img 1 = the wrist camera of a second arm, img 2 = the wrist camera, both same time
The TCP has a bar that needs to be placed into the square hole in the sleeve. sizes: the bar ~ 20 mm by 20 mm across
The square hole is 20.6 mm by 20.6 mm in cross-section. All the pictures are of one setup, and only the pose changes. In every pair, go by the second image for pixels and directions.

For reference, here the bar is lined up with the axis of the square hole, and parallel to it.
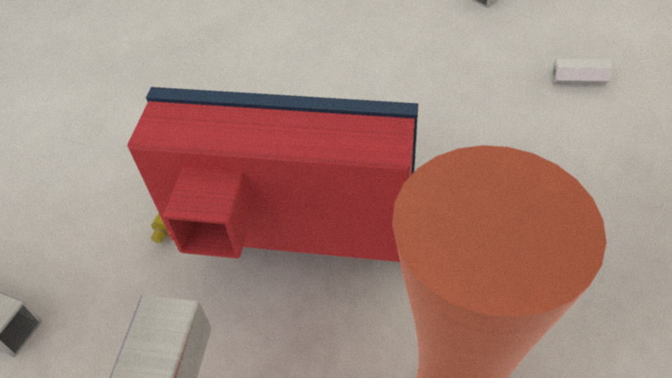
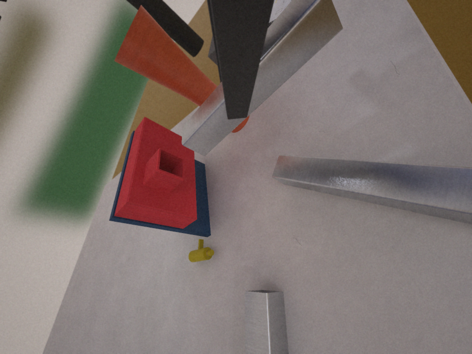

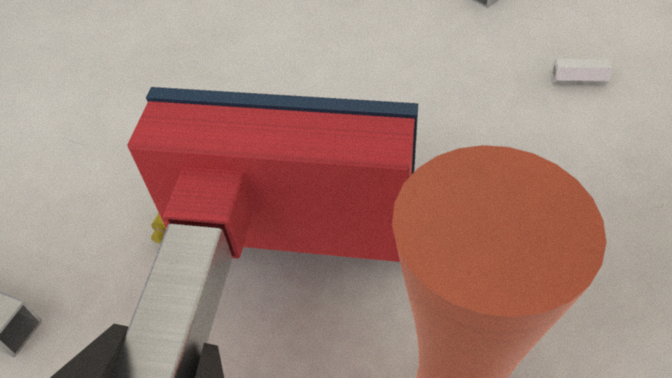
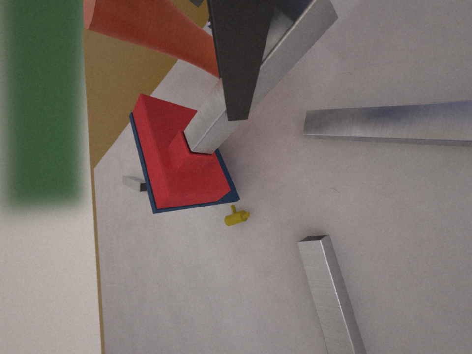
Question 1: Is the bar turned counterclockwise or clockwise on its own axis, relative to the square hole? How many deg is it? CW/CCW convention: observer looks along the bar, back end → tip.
0°
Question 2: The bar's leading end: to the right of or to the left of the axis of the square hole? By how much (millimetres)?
0.0 mm
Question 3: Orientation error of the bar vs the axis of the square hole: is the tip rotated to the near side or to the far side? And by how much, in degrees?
0°
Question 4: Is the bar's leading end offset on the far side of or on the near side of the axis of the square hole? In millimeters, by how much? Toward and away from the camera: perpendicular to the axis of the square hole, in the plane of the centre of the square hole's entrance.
near side, 0.1 mm
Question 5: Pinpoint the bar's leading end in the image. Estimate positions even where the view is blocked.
(198, 142)
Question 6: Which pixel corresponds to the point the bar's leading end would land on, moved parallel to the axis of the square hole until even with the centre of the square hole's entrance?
(197, 143)
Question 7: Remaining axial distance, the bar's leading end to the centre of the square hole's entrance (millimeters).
1.8 mm

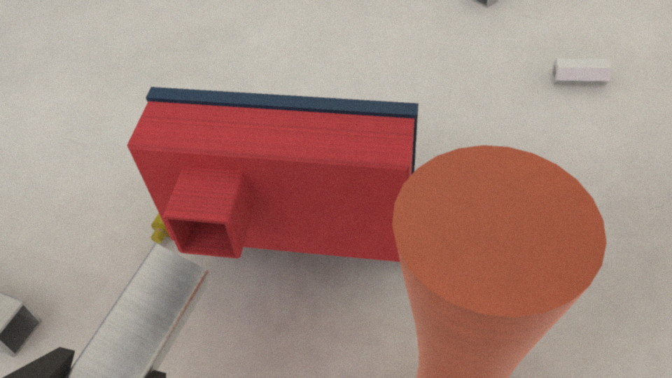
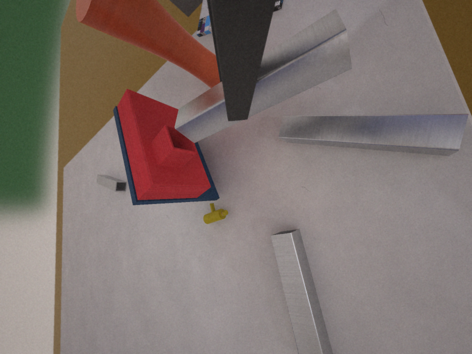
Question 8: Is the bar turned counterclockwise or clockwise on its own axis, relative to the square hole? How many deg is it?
clockwise, 19°
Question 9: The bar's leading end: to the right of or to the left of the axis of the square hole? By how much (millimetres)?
left, 3.4 mm
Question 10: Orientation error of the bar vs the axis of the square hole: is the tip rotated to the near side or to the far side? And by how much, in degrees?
far side, 8°
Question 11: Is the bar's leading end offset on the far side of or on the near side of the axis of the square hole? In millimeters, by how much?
near side, 5.1 mm
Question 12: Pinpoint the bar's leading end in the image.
(187, 126)
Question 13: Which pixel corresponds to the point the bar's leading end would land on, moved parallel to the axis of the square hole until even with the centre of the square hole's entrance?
(175, 139)
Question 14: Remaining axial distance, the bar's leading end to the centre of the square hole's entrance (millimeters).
15.7 mm

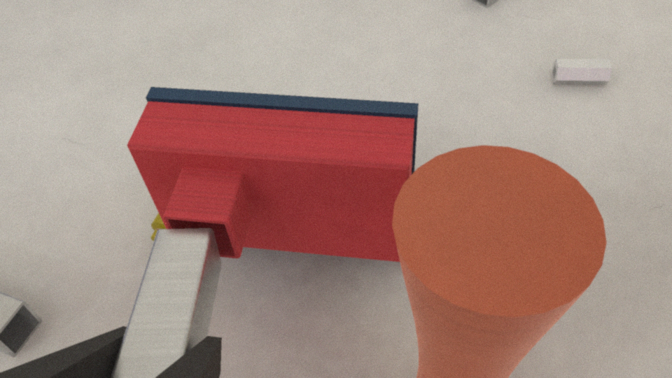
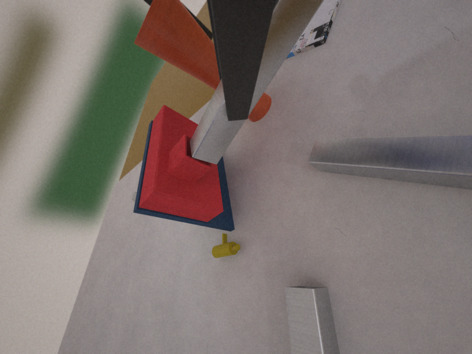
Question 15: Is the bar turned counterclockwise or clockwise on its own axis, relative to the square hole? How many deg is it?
0°
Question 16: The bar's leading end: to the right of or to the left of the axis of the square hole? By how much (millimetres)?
right, 3.6 mm
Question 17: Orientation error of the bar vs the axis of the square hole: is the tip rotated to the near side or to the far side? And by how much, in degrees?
near side, 2°
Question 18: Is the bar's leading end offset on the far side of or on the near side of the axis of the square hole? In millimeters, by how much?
near side, 2.5 mm
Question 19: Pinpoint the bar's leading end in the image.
(203, 152)
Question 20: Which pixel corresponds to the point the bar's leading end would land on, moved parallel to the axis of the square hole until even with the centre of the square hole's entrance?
(200, 155)
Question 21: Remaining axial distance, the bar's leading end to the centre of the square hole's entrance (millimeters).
3.6 mm
